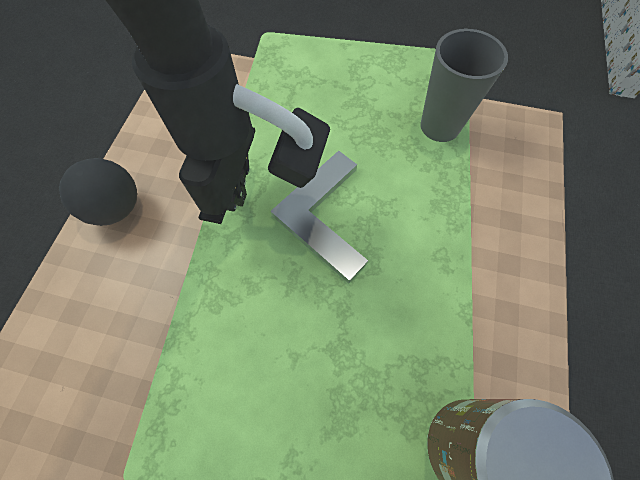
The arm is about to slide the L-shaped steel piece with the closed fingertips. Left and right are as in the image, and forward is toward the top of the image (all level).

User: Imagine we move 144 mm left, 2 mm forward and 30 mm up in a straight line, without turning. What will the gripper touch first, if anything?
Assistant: The ball
